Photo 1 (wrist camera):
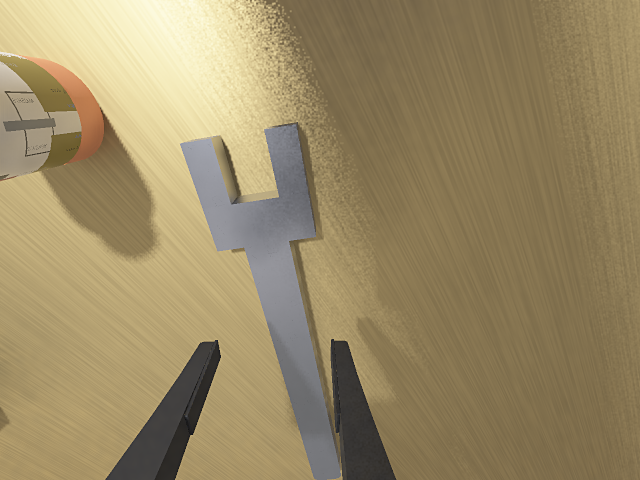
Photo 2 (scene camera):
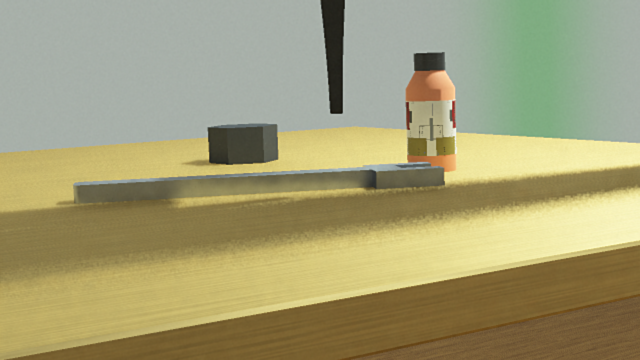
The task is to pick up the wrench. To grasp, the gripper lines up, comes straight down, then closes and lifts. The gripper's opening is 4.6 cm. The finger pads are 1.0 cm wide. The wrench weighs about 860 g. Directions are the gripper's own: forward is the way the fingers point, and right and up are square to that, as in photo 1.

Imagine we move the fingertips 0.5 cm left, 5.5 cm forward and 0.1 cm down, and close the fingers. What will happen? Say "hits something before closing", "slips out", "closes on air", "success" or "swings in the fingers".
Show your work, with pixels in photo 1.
Open fingertips: (239, 277) and (317, 277)
Their height above the table: 0.6 cm
Way in: clear.
The fingers overlap it by 0.8 cm from their tips.
Width at the pads: 2.5 cm
Once gripped, the pads press on it about 10° from head-on.
Weight: about 860 g
Center of mass: (294, 340), 4.9 cm horizontally from the middle of where it's gripped
That's more twist than the pads can resist.
Answer: swings in the fingers
